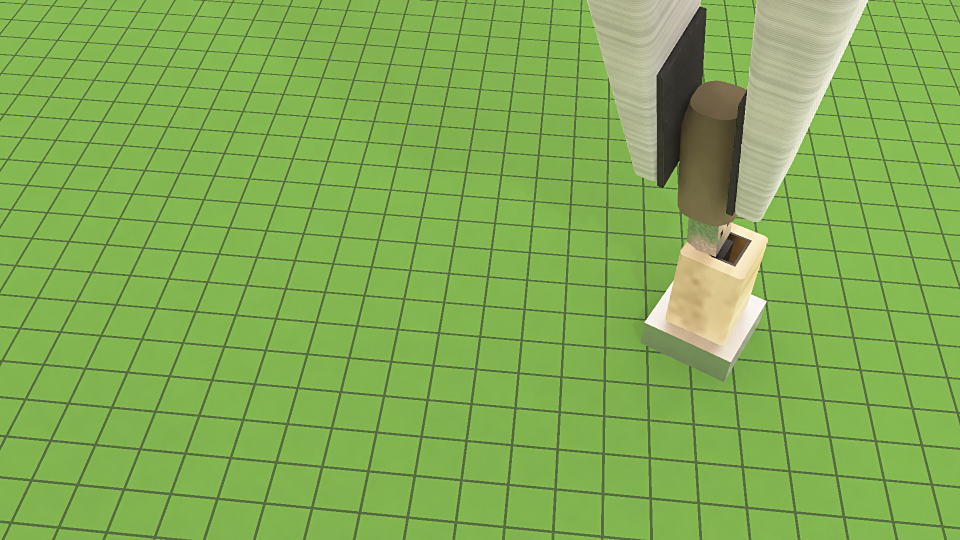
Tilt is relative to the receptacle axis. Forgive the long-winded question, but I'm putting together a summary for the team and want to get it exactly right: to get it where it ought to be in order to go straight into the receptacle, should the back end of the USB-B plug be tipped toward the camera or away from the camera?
Away

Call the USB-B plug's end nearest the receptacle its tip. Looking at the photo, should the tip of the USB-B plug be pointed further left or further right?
It should be pointed further left.

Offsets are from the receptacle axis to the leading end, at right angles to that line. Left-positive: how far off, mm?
3.9 mm

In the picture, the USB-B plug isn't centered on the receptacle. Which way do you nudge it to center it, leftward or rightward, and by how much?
Rightward, 3.9 mm
